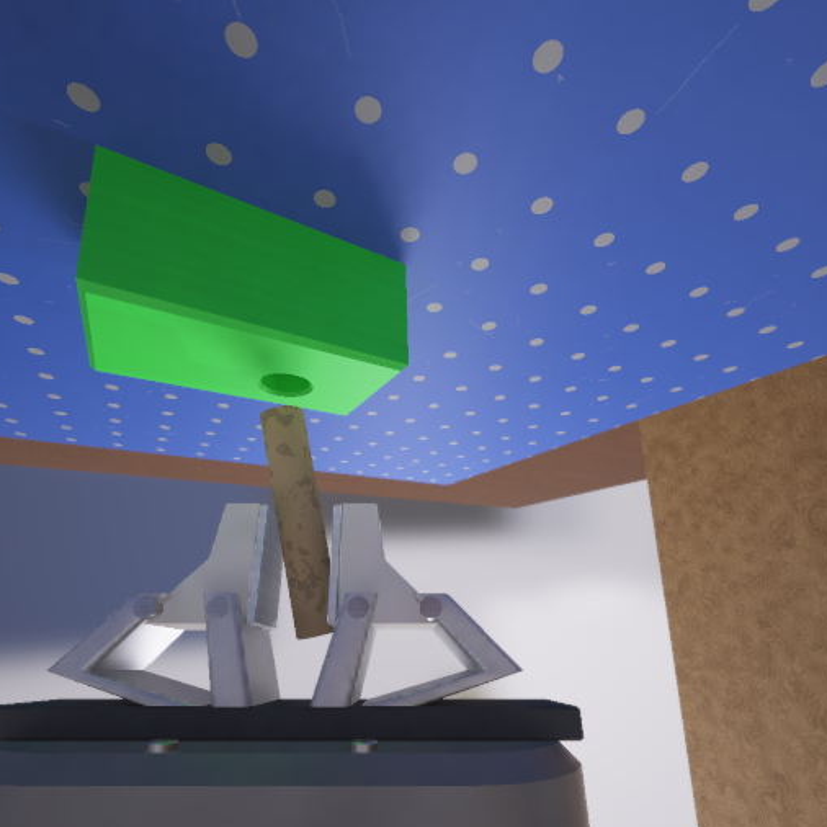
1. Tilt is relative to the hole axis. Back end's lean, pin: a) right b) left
a
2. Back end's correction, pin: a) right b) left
b
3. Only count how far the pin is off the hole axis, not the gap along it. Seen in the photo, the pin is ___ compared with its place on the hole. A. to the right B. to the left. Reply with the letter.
B
